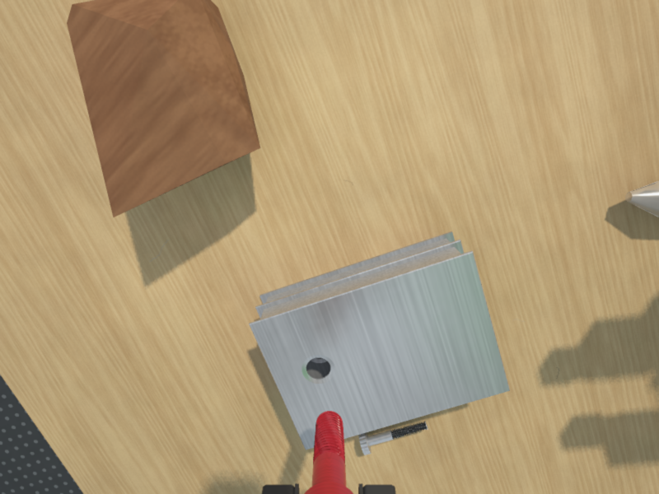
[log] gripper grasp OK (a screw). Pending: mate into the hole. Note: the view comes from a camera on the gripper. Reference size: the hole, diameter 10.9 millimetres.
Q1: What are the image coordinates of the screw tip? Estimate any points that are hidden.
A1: [329, 423]
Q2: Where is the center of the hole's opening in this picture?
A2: [318, 369]
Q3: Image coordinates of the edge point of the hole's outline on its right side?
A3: [330, 369]
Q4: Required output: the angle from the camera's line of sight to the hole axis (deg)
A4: 33
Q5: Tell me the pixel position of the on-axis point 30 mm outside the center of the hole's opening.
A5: [316, 415]
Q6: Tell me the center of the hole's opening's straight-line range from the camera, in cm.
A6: 19.5 cm
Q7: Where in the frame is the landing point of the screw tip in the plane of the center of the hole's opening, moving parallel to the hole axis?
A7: [329, 367]
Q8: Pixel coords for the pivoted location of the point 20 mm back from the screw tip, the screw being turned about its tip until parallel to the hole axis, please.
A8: [329, 467]
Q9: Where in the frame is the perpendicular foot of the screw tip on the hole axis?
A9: [316, 425]
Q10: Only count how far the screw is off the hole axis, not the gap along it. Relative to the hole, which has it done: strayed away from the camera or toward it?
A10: toward
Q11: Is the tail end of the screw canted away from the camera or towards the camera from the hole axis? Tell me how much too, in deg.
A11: 11 deg towards
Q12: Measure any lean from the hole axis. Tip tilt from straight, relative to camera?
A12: 11° away from the camera.
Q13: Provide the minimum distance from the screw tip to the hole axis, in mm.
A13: 5
